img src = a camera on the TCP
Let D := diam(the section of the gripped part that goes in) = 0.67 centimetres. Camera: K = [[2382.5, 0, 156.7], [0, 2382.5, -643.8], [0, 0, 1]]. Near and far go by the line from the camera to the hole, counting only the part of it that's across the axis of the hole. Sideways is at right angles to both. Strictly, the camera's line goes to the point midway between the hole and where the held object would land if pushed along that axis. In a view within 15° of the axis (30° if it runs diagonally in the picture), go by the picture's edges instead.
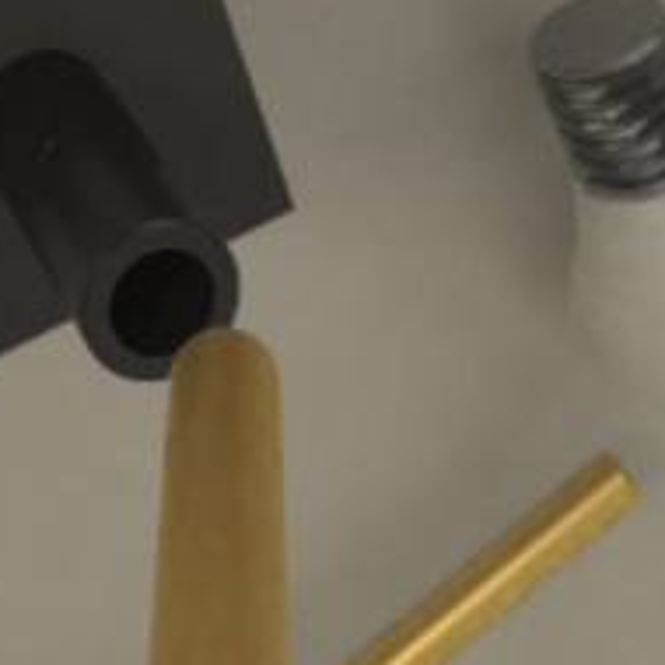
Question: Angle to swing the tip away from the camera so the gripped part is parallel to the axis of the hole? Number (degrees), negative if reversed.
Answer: -16

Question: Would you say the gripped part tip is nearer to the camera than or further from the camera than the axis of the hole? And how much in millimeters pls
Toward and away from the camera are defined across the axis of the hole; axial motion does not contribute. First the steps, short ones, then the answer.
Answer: Tip at [224, 377], hole at [162, 303]
Gap along the axis ≈ 11.8 mm
Pushed straight in, it lands at [165, 287]
Its miss has a component of 10.8 px nearer to the camera
Scale that way ≈ 13.68 px/mm
Offset = 10.8 / 13.68 = 0.8 mm
Answer: nearer, 0.8 mm
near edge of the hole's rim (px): [135, 261]
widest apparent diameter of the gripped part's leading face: 84 px
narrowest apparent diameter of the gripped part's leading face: 82 px
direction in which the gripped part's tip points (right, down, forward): [0.04, 0.01, 1.00]
